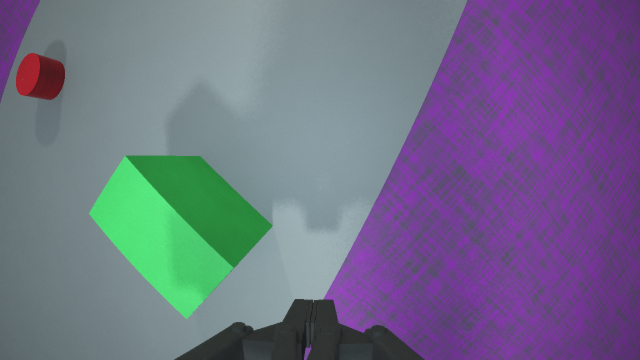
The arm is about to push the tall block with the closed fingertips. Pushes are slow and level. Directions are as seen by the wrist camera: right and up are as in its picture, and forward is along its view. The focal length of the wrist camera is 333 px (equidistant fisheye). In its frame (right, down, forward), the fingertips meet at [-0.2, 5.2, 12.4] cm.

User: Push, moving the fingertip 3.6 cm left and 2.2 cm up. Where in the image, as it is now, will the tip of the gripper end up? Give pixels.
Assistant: [221, 254]

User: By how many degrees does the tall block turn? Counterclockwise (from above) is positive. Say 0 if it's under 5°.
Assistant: 0
